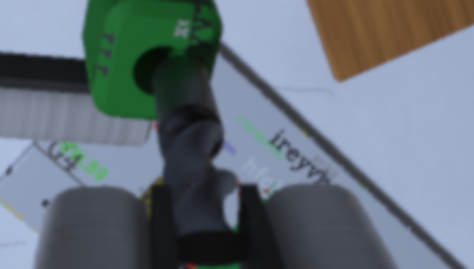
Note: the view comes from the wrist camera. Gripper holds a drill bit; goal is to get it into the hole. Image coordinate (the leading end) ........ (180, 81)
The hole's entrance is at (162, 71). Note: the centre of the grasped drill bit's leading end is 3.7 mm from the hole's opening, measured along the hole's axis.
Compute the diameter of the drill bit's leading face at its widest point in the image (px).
45 px

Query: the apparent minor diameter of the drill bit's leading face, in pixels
44 px

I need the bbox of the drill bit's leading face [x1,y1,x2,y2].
[158, 59, 203, 103]

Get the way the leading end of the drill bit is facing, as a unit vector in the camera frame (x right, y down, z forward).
[-0.04, -0.24, 0.97]

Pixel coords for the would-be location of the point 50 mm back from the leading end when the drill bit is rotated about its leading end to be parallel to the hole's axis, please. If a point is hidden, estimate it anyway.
(232, 261)

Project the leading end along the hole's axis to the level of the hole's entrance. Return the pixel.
(177, 70)

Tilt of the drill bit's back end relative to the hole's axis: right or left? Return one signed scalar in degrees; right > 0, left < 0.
-1

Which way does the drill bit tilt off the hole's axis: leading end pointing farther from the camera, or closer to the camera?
Farther

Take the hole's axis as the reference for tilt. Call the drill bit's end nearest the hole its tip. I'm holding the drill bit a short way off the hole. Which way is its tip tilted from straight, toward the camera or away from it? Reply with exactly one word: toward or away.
away

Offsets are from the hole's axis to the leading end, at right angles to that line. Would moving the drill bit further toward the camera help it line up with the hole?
Yes

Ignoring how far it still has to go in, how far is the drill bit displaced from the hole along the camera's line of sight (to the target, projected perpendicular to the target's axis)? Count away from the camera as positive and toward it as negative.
+0.7 mm

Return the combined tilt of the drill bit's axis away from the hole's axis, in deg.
20 deg
